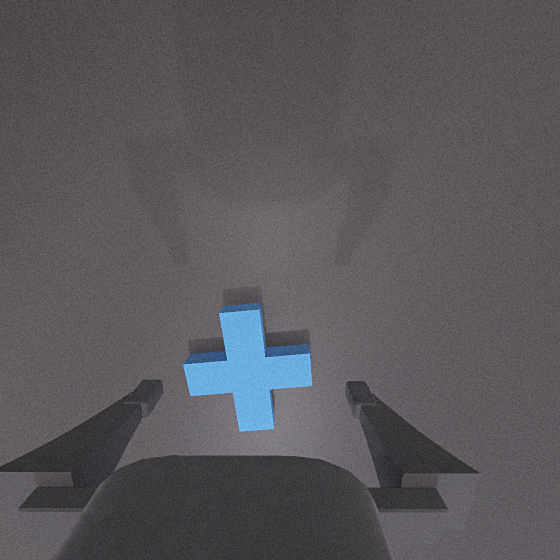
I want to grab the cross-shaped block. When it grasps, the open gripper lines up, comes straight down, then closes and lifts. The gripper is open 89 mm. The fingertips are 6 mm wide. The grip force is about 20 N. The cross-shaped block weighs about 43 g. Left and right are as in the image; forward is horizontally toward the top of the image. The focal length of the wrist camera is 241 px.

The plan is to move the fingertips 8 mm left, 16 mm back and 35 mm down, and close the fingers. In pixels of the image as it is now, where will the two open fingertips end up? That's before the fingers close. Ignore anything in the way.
[179, 370] and [317, 371]

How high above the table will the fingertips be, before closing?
19 mm

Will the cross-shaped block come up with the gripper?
No

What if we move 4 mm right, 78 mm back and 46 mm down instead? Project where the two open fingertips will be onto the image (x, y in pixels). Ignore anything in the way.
[209, 430] and [326, 431]

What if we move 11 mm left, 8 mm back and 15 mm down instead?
[158, 379] and [318, 380]
